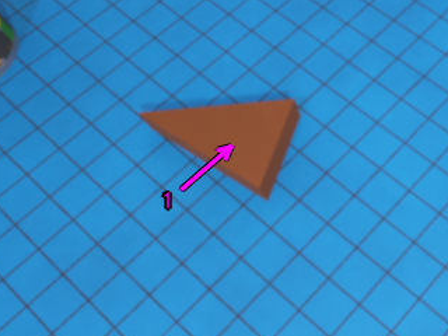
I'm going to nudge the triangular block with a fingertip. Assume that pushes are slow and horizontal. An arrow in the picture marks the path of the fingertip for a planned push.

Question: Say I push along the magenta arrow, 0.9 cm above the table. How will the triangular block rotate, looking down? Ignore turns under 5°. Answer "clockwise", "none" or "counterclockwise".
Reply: none
